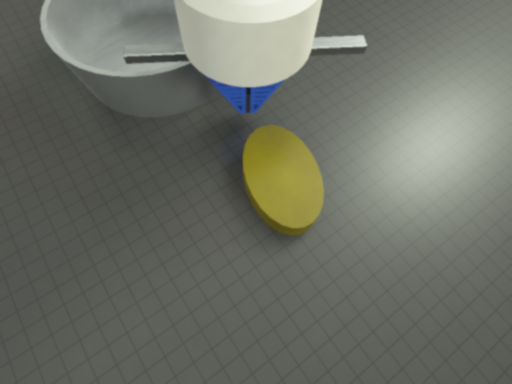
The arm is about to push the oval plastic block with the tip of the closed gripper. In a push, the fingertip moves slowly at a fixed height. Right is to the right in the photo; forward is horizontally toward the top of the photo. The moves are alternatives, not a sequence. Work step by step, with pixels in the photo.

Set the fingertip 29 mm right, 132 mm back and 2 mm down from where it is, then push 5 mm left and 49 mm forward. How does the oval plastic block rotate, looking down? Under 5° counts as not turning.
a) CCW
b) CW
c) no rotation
Center of mass: (281, 177)
Path: (300, 310) to (288, 222)
The line of the push goes through the center of mass.
That leaves almost no lever to turn it.
Answer: c

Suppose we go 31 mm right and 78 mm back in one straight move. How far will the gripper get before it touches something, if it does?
Path of the gripper's tip: (247, 106) to (298, 212)
Height above the table: 9 mm to 9 mm
After 15 mm, a finger hits the oval plastic block at (264, 125).
Answer: About 15 mm

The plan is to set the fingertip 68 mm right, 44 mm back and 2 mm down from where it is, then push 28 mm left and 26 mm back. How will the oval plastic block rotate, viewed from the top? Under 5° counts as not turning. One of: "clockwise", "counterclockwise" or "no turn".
Center of mass: (281, 177)
Path: (352, 164) to (311, 201)
Looking along the push, its line passes 24 mm left of the center of mass.
Pushing on the left turns it clockwise.
Answer: clockwise

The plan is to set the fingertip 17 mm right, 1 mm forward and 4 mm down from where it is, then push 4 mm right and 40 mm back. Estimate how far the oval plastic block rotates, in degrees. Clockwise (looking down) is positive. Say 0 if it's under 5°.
Center of mass: (281, 177)
Path: (270, 108) to (277, 158)
The line of the push goes through the center of mass.
That leaves almost no lever to turn it.
Answer: 0
